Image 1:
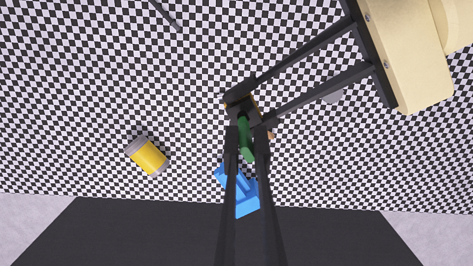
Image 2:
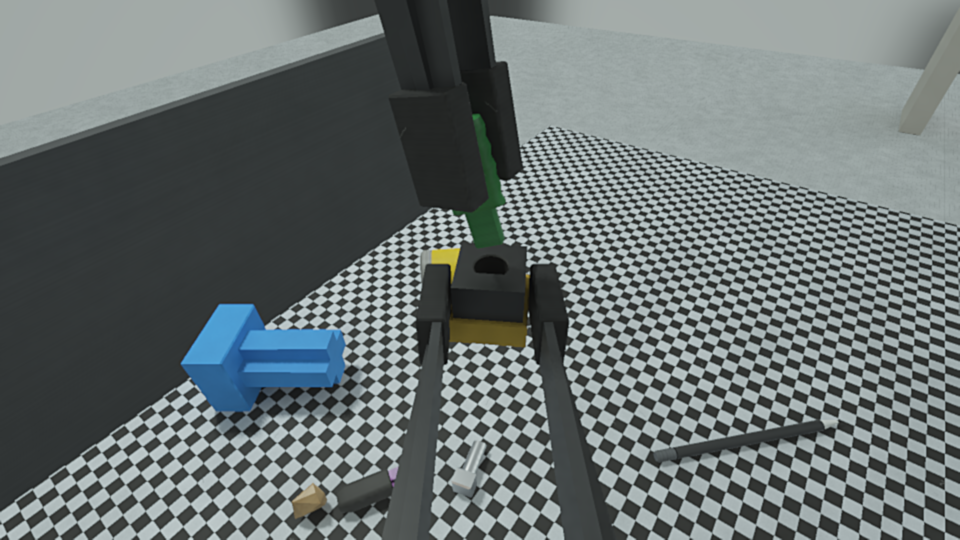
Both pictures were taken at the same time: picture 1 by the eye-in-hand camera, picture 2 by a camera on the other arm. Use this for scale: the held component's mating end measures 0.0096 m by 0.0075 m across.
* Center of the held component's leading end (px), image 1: (243, 120)
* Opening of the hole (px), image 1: (243, 116)
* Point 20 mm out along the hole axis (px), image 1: (244, 125)
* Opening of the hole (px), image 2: (491, 265)
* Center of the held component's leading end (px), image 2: (490, 242)
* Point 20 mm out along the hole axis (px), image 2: (491, 213)
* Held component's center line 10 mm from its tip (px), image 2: (481, 213)
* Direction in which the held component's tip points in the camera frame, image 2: [0.28, 0.80, 0.53]
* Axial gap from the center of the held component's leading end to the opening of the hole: 9.2 mm
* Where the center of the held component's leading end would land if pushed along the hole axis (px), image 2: (490, 264)
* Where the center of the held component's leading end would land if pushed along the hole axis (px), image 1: (243, 117)
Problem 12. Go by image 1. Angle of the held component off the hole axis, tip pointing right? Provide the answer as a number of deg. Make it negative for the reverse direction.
0
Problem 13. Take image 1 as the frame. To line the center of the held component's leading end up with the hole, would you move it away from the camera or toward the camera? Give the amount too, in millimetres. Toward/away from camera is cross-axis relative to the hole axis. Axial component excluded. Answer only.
0.5 mm toward
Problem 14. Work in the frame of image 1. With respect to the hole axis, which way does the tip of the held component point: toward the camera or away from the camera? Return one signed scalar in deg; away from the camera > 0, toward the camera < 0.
-17
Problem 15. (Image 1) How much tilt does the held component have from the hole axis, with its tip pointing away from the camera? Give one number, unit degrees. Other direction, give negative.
-17
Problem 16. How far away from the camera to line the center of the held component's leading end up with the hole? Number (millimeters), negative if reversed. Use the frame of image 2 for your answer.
-0.6
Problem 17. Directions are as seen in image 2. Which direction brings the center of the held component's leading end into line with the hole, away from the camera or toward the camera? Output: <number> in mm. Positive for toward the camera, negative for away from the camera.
0.6
